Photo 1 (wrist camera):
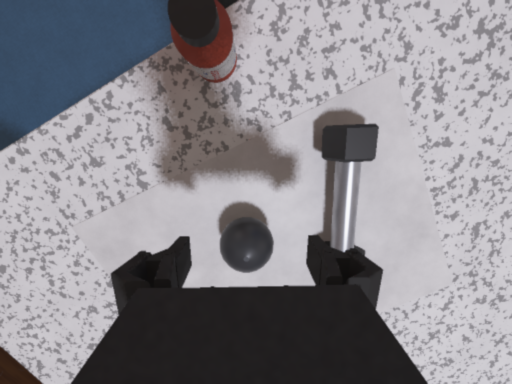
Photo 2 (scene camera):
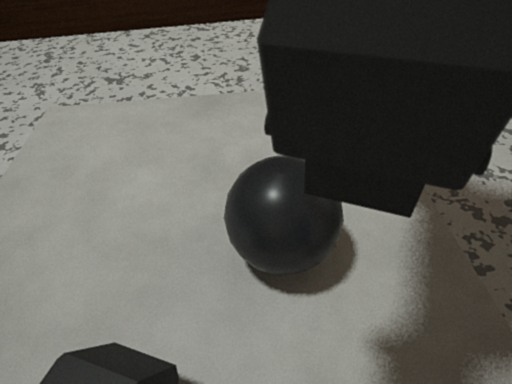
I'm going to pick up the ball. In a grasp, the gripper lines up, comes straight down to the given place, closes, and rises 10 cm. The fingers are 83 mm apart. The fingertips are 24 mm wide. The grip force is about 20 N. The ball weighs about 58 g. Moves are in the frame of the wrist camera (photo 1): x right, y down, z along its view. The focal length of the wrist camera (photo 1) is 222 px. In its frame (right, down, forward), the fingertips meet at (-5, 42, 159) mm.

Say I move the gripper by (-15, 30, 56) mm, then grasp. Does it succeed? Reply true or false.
false

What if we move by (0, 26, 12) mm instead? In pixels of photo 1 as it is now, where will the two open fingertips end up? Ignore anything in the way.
(195, 280) and (303, 279)

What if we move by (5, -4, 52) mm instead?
(212, 232) and (299, 231)

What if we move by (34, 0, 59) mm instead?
(243, 235) and (327, 234)

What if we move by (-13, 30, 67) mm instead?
(197, 263) and (279, 262)

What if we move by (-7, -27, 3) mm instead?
(181, 213) and (296, 212)

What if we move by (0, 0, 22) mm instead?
(198, 244) and (300, 242)

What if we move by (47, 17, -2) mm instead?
(257, 276) and (373, 274)

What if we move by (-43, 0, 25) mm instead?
(147, 243) and (248, 241)
